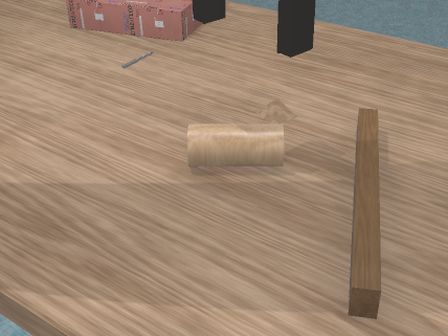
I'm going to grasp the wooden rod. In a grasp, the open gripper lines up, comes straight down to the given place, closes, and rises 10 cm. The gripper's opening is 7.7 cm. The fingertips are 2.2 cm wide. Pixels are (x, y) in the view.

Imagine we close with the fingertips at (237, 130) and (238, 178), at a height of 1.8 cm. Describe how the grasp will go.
It's held firmly, and lifts cleanly.
